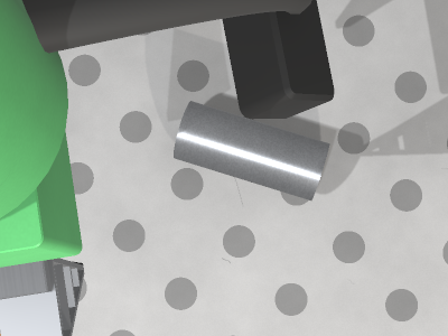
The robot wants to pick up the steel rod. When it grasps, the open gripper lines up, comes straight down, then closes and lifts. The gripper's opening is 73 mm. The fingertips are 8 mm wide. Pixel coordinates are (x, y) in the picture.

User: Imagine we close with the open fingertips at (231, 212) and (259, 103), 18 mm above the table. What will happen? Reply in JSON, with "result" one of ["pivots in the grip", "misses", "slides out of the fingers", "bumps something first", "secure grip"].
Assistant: {"result": "secure grip"}
